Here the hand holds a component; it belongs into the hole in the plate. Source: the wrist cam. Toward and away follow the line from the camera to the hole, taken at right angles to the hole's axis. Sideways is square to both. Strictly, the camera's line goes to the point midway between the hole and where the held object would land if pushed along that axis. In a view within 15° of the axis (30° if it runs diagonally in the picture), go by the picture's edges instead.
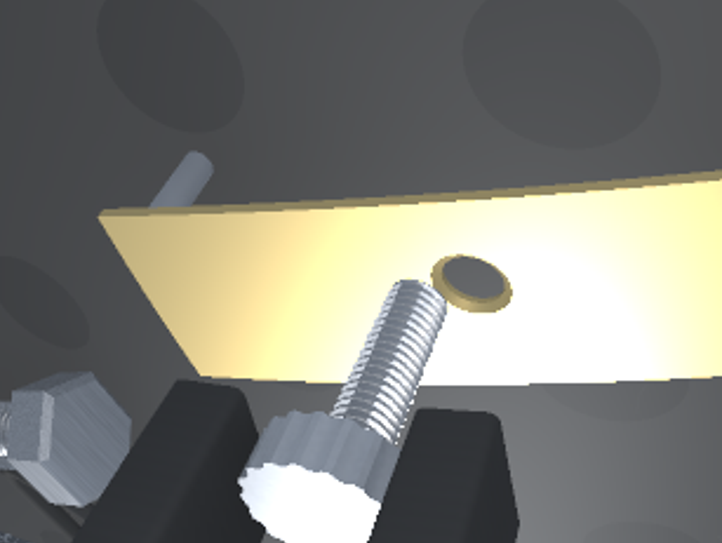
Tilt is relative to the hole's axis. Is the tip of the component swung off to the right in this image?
Yes.
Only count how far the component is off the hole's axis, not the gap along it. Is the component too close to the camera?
No.
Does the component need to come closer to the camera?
Yes.
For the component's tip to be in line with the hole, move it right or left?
Right
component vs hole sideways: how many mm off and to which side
5.4 mm, left
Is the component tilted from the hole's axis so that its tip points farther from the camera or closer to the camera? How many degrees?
2° farther
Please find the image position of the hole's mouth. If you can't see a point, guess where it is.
(471, 285)
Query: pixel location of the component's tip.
(418, 300)
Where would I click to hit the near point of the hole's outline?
(479, 264)
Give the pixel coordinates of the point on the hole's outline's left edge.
(440, 272)
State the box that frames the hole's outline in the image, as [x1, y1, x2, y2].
[439, 261, 503, 307]
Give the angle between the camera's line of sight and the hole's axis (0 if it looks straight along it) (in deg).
49
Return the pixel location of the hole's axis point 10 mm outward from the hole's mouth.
(450, 344)
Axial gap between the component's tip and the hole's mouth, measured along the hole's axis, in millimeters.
3.5 mm
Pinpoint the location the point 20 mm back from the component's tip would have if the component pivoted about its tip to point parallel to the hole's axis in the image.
(370, 427)
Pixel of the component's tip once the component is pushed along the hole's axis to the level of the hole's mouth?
(426, 281)
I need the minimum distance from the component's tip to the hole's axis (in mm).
5.9
